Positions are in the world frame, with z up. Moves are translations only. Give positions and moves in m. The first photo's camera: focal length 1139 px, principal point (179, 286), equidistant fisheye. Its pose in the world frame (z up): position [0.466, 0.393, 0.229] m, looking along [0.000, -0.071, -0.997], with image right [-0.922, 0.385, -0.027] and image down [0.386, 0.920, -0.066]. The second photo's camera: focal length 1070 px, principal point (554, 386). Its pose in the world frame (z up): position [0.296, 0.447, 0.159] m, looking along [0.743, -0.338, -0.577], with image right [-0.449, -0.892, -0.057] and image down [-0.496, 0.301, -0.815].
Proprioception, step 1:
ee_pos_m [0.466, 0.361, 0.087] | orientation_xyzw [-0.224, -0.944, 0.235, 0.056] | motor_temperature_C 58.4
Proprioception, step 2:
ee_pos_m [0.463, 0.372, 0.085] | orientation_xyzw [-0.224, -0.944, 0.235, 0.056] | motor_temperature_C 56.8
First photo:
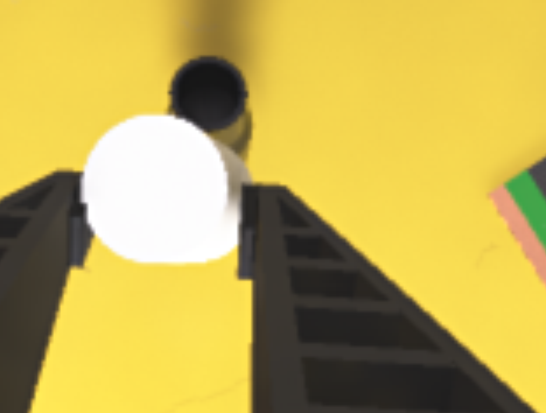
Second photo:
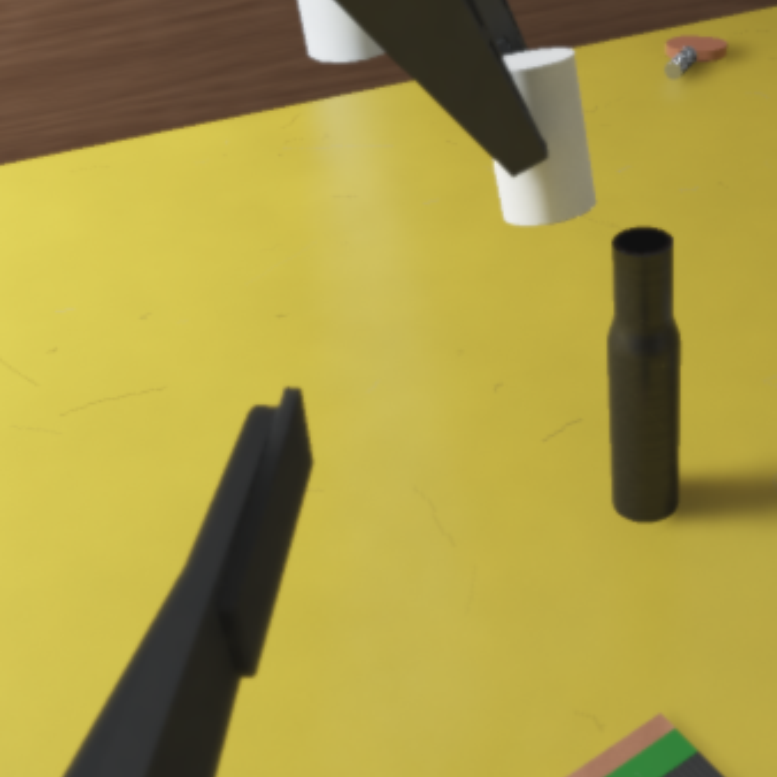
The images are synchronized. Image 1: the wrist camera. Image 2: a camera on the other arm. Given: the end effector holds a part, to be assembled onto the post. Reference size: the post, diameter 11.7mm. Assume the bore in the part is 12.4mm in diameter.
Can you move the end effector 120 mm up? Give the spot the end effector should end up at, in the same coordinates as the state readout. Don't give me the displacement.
[0.463, 0.372, 0.205]

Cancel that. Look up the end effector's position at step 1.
[0.466, 0.361, 0.087]
